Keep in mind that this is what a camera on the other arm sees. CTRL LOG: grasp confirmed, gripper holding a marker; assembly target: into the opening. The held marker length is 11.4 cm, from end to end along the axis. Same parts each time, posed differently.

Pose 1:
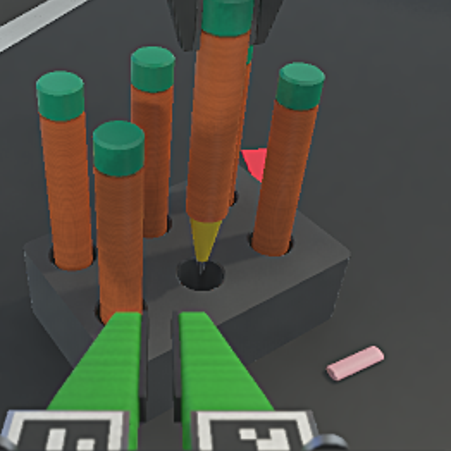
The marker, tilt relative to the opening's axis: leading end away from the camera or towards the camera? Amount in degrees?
0°

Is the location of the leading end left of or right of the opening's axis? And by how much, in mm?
0.0 mm

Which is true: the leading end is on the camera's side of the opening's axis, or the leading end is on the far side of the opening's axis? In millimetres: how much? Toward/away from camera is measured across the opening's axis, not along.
0.0 mm

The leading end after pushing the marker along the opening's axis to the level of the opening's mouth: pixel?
(200, 273)

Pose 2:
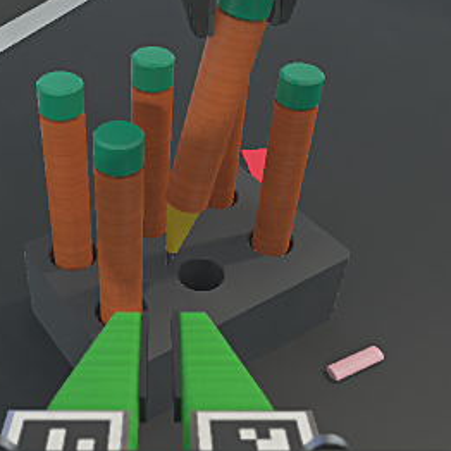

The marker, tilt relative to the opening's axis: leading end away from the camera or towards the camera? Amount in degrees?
Towards, 1°

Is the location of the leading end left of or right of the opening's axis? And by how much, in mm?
Left, 13.5 mm

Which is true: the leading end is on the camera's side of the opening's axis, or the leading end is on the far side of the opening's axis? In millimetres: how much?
Camera's side, 5.2 mm

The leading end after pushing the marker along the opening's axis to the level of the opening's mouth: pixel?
(166, 279)

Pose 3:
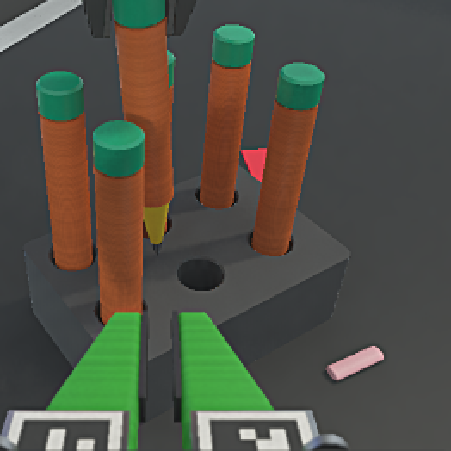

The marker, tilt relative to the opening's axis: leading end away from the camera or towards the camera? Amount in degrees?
Away, 4°

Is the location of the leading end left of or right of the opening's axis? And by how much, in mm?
Left, 18.0 mm

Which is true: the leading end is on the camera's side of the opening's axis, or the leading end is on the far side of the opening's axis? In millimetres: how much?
Far side, 7.6 mm

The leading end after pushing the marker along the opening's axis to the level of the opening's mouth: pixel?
(157, 257)

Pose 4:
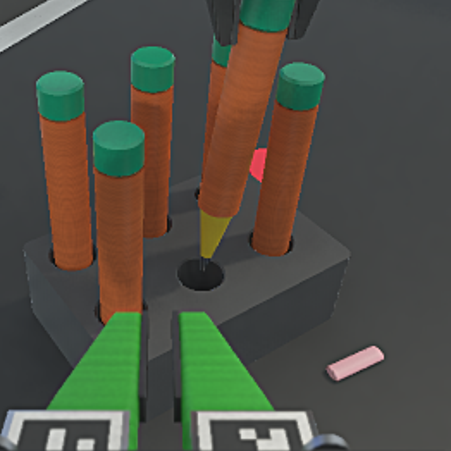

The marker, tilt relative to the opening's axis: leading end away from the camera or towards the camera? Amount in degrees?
Towards, 3°

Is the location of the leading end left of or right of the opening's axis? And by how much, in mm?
Right, 0.7 mm

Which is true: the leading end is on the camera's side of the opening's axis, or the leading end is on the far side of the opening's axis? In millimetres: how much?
Far side, 1.9 mm

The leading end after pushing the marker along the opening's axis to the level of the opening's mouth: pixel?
(202, 269)

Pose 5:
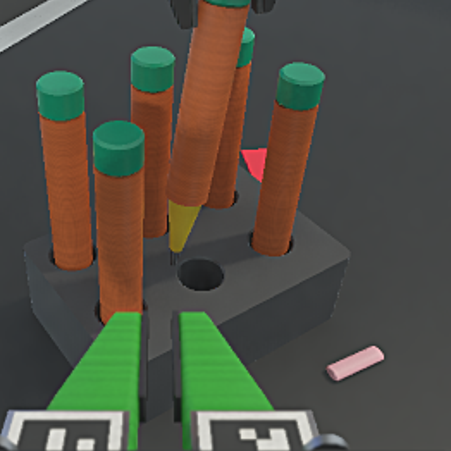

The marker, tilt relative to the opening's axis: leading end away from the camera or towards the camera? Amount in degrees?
Towards, 6°

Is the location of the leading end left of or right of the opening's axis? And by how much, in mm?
Left, 11.3 mm

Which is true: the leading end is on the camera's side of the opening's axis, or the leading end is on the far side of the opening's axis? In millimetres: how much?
Camera's side, 3.4 mm

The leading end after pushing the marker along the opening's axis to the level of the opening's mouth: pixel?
(172, 276)
